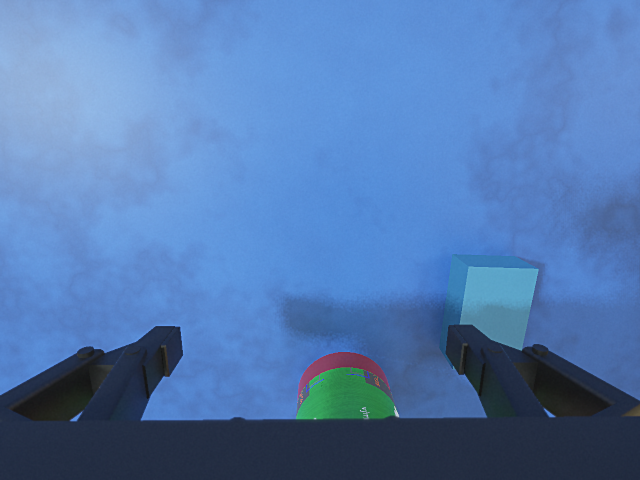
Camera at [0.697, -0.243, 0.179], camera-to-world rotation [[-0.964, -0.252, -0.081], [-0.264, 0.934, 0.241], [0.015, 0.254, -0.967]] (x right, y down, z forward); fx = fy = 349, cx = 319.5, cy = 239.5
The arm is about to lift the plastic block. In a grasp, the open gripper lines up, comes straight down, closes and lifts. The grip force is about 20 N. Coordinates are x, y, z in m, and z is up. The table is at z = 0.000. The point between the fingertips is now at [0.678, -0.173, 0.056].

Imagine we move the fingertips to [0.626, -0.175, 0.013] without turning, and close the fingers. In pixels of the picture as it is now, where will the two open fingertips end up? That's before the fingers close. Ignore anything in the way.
[313, 315] and [511, 314]

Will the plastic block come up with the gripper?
No

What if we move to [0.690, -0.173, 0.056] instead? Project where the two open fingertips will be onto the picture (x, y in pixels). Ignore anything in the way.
[152, 333] and [419, 332]

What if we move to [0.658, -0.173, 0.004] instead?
[254, 297] and [445, 296]

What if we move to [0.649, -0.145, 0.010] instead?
[257, 351] and [448, 350]

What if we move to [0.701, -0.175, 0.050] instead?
[132, 313] and [390, 312]

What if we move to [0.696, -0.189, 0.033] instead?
[167, 270] and [403, 269]

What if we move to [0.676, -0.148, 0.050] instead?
[182, 383] and [425, 381]

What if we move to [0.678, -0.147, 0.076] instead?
[149, 433] and [441, 430]
